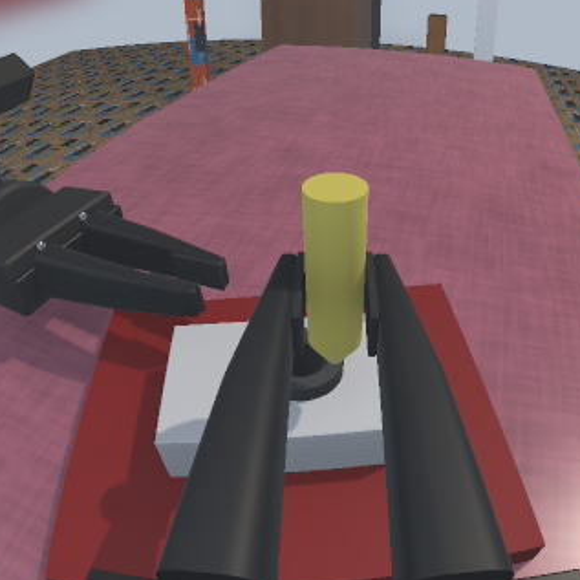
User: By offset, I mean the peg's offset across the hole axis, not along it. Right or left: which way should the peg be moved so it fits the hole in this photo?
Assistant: left

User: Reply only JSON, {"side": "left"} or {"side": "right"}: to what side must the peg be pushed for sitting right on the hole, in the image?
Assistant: {"side": "left"}

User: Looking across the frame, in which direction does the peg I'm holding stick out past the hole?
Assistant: To the right.

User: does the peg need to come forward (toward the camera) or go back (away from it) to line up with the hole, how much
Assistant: back, 15 mm

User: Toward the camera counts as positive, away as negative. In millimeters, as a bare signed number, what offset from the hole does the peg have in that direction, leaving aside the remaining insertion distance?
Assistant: 15
